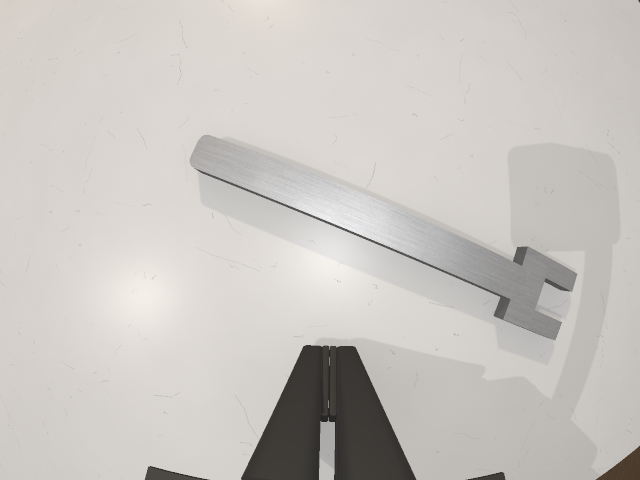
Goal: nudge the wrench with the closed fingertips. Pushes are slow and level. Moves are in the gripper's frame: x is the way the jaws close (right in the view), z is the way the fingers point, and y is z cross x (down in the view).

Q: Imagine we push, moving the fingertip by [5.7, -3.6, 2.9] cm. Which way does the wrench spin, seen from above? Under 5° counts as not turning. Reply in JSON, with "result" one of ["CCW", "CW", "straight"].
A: {"result": "CCW"}

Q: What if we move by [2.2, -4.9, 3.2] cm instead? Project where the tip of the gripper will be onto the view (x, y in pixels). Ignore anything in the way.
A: [399, 185]
